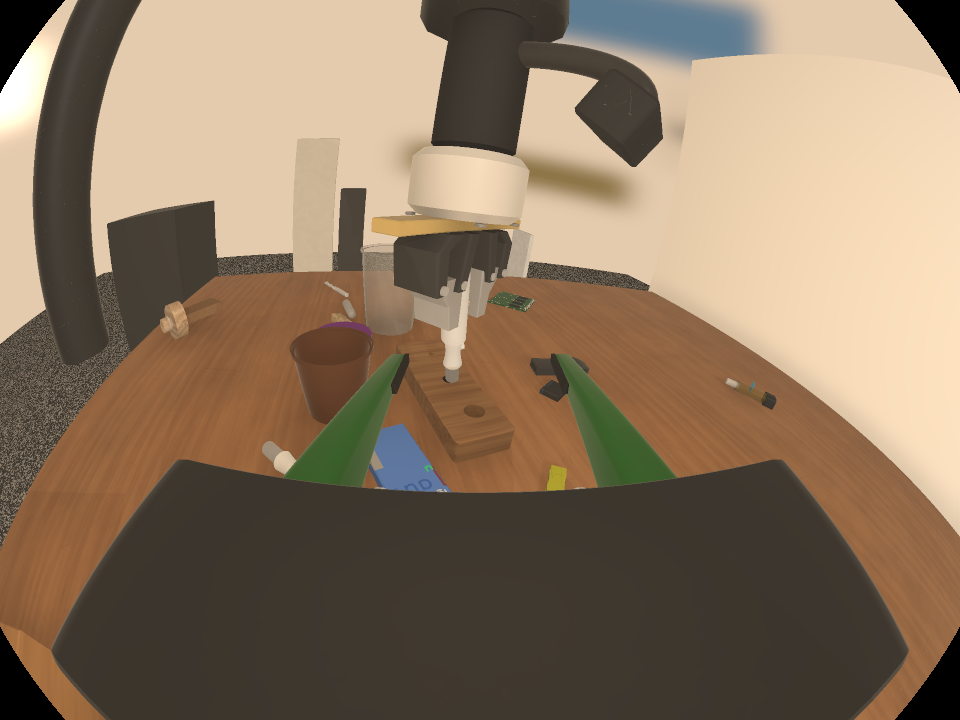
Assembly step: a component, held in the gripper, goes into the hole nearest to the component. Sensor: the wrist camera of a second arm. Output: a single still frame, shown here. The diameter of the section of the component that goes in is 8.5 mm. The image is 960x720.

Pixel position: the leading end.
(452, 378)
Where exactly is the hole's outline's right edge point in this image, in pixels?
(456, 379)
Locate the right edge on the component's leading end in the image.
(458, 378)
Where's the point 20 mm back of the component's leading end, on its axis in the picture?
(452, 356)
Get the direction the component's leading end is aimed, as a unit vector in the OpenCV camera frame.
[-0.08, 0.71, 0.70]
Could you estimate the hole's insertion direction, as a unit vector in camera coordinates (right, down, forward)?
[-0.14, 0.87, 0.47]
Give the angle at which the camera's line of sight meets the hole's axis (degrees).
58
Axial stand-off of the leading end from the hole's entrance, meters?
0.003 m
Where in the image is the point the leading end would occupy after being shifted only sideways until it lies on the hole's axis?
(450, 375)
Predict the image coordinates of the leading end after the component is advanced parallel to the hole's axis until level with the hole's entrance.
(451, 381)
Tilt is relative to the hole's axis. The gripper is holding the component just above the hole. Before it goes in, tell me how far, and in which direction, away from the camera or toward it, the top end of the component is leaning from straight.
16 degrees, toward the camera
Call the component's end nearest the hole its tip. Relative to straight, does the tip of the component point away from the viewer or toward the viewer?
away
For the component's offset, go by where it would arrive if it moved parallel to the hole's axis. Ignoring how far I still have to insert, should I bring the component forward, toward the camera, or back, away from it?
I should bring it back.
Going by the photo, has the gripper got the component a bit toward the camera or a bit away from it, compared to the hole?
A bit toward the camera, 3 mm.
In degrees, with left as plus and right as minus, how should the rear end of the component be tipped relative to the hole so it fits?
-3°
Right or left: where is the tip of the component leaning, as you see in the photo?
right
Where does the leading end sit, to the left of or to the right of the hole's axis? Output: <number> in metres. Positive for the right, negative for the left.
0.001
